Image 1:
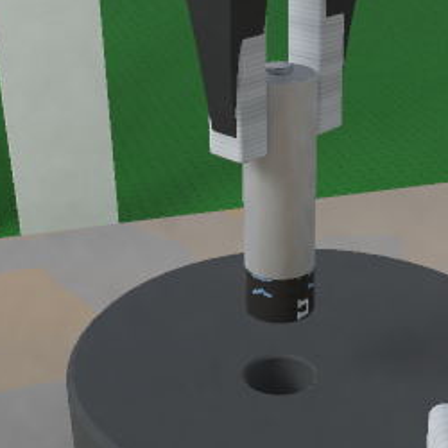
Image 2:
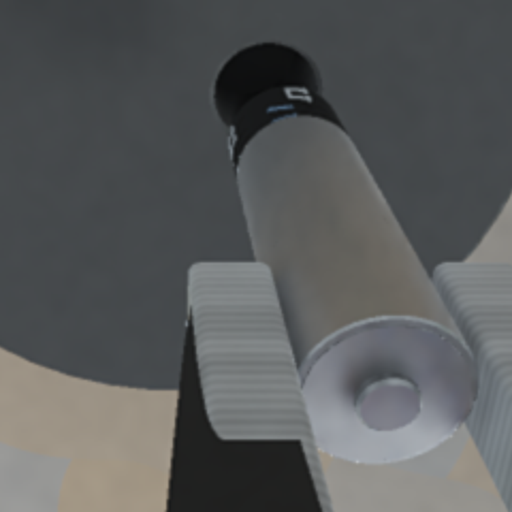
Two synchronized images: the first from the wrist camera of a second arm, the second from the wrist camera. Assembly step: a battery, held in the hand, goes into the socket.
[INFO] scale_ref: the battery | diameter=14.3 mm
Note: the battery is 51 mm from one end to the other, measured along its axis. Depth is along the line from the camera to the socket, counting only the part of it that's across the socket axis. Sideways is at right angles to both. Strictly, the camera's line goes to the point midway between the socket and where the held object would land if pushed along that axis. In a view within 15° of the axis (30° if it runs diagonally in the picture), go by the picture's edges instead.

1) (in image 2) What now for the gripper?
It's lined up and straight, so push it straight in.
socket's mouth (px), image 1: (279, 373)
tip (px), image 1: (279, 307)
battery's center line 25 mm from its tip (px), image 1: (279, 197)
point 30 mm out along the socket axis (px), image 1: (279, 249)
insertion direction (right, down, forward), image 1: [-0.02, 0.87, 0.49]
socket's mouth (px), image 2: (266, 94)
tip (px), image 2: (284, 137)
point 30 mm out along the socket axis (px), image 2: (300, 185)
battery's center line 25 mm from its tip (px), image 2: (321, 234)
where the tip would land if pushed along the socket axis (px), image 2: (267, 93)
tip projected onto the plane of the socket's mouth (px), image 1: (279, 374)
